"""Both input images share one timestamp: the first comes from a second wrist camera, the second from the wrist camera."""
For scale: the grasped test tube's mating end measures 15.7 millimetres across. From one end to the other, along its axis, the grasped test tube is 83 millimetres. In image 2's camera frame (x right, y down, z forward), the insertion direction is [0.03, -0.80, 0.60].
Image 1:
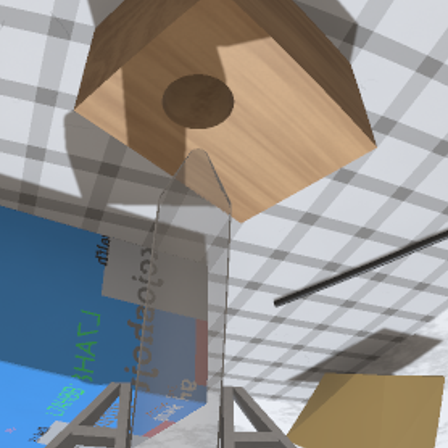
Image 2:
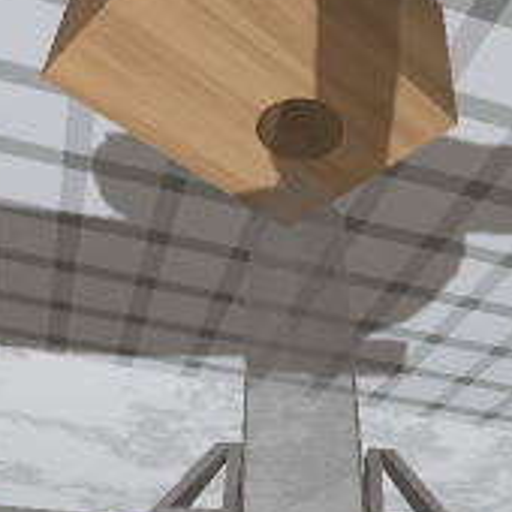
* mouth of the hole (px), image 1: [198, 102]
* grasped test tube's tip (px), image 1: [198, 154]
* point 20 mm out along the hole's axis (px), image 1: [197, 162]
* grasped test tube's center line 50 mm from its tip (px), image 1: [180, 368]
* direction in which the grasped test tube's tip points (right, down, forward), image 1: [0.09, -0.86, 0.51]
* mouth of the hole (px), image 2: [300, 131]
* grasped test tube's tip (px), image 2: [295, 172]
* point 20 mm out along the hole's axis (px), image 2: [296, 209]
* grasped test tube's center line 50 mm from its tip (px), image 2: [301, 421]
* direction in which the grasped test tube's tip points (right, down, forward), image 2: [-0.02, -0.74, 0.67]
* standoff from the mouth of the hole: 14 mm
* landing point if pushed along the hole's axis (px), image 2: [298, 118]
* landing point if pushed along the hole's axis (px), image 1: [198, 113]

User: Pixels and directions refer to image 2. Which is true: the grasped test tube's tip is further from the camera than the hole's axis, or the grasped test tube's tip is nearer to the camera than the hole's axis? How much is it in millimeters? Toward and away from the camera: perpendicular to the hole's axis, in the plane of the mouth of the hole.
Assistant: nearer, 3 mm

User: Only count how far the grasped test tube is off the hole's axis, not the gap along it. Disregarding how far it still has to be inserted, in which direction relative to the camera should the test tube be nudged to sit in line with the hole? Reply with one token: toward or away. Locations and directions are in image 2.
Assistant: away

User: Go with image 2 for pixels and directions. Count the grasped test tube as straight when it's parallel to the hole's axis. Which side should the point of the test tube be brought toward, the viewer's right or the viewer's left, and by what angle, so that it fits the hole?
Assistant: The viewer's right, 2.8°

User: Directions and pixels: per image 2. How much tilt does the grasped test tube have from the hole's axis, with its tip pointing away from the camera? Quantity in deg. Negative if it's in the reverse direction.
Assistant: 5.9

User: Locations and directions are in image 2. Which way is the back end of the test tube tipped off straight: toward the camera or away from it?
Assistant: The back end is tipped toward the camera.
